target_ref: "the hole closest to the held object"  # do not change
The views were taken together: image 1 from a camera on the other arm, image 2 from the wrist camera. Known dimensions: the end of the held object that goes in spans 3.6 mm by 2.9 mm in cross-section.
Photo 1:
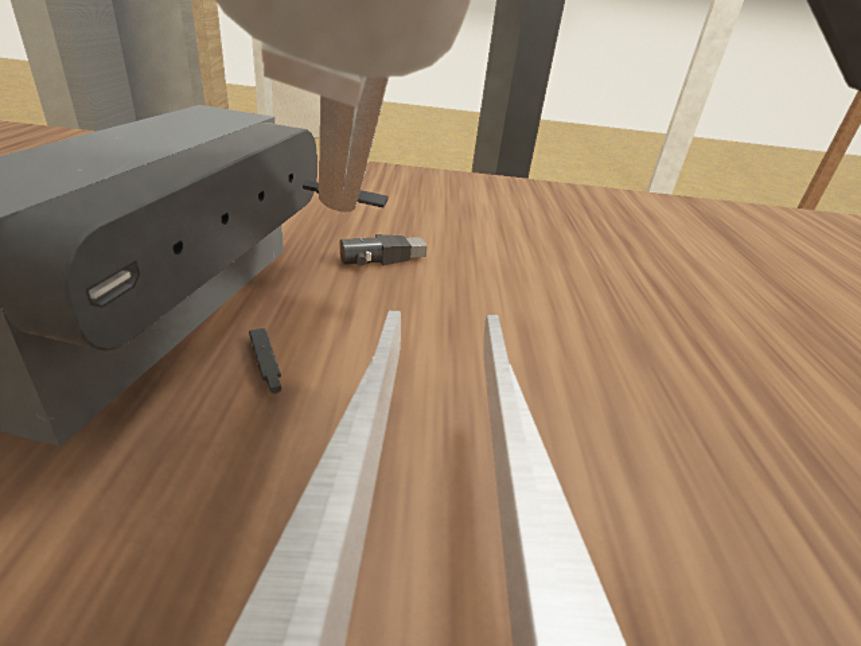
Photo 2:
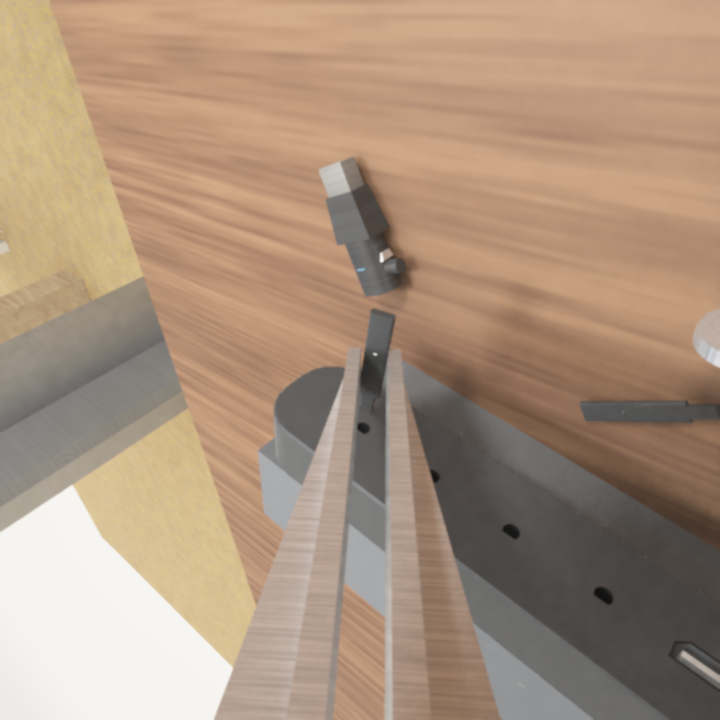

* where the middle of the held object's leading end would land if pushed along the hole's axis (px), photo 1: (291, 182)

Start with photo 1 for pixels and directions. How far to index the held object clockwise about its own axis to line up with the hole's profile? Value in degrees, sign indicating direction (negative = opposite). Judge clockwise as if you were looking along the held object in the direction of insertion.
+22

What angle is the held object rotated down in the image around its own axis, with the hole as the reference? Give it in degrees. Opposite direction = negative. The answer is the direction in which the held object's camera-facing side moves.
+22

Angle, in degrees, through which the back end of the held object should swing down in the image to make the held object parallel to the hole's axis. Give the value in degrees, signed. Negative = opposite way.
-2

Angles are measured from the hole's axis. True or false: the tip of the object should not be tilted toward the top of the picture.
True
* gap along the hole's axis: 5.2 mm
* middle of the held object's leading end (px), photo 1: (304, 184)
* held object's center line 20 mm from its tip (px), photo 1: (353, 195)
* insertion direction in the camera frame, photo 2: [-0.06, 0.73, 0.68]
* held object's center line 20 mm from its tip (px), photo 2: (376, 354)

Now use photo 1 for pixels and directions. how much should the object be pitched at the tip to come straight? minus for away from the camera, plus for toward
+2°

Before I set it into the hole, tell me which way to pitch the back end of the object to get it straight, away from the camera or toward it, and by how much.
Away from the camera by 2°
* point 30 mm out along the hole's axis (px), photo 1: (366, 190)
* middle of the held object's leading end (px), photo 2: (366, 409)
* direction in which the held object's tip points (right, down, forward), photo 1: [-0.96, -0.24, 0.15]

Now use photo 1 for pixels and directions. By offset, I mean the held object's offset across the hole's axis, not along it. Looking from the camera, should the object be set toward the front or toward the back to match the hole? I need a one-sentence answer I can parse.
It should be set toward the front.

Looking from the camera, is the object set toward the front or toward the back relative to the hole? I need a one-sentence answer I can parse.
It is set toward the back.
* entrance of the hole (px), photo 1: (290, 177)
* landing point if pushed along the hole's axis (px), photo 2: (365, 422)
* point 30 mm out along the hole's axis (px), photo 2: (370, 344)
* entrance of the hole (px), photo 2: (362, 428)

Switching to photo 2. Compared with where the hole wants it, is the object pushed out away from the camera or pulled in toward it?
Pushed out

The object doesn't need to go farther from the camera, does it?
No, it doesn't.
